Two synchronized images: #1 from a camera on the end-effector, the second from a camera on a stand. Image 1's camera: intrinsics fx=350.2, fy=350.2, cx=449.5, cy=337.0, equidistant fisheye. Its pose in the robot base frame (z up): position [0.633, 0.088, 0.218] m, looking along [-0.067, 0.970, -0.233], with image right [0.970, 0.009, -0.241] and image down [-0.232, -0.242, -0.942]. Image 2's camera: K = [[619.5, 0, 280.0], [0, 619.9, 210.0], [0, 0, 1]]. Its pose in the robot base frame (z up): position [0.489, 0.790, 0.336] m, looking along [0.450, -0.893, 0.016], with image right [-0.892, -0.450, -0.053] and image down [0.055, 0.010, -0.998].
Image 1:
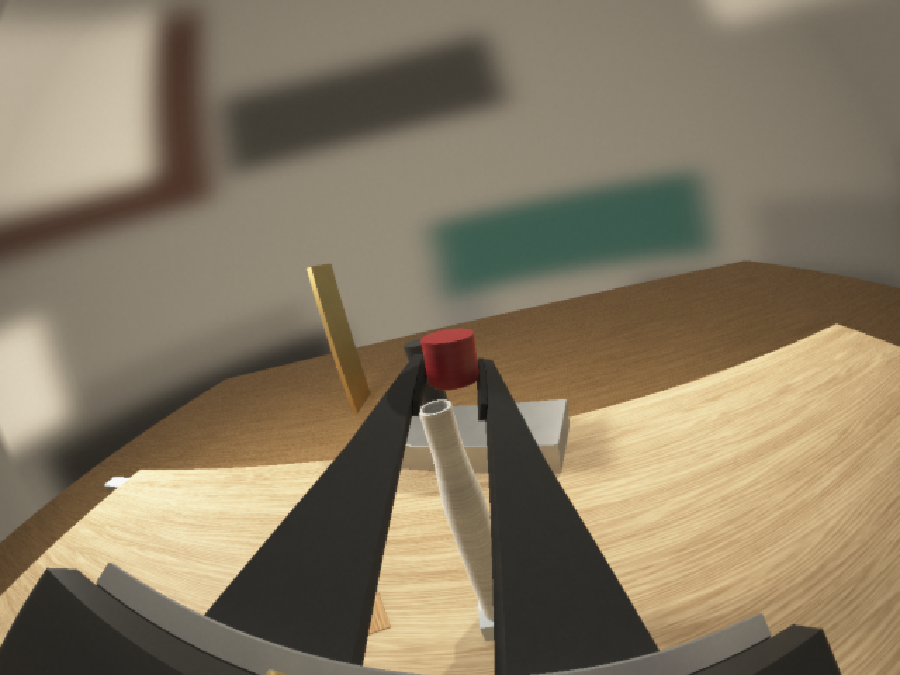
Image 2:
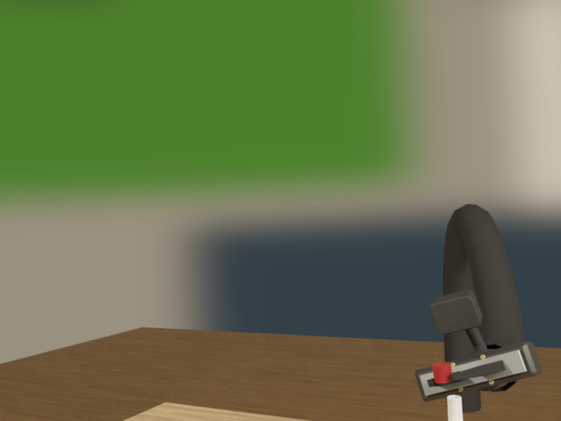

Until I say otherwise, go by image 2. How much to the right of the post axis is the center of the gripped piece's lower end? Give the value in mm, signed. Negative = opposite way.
-8
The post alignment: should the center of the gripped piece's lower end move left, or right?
Right
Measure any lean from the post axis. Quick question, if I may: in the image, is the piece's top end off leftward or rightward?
It is off 6° leftward.
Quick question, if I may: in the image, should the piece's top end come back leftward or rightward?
It should come back 6° rightward.
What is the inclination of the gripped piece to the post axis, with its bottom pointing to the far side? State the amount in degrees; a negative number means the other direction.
-2
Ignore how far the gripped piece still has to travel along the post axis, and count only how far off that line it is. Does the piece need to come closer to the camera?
Yes.
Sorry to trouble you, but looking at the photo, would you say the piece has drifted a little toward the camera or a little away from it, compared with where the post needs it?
away
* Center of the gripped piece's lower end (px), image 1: (453, 380)
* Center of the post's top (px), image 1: (434, 407)
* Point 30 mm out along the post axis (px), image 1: (413, 331)
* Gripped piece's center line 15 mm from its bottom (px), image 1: (447, 338)
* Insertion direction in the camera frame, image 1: [0.24, 0.94, 0.23]
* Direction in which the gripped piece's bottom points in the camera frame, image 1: [0.14, 0.96, 0.25]
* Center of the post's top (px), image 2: (454, 396)
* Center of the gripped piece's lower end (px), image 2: (443, 381)
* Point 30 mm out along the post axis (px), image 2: (452, 364)
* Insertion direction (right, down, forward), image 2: [0.05, 1.00, -0.02]
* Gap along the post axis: 12 mm
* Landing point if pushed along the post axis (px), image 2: (444, 393)
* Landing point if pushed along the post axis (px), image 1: (461, 410)
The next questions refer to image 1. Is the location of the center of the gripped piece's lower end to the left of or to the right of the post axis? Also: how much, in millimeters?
Right, 9 mm
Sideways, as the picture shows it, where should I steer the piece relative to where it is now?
Further left
